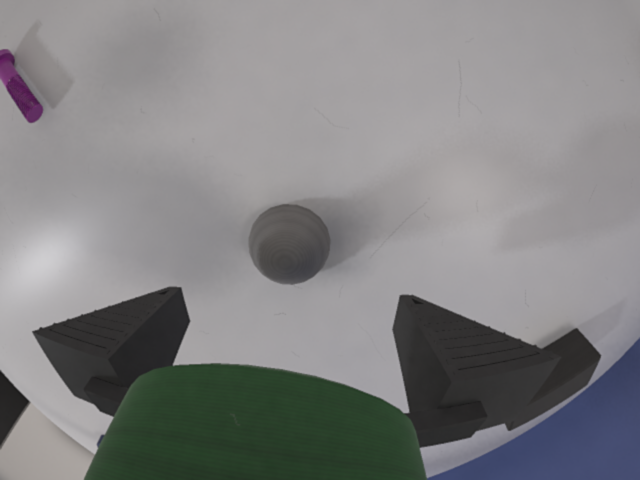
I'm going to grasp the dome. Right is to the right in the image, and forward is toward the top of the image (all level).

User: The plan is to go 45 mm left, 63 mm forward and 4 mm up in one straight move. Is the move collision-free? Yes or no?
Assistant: Yes
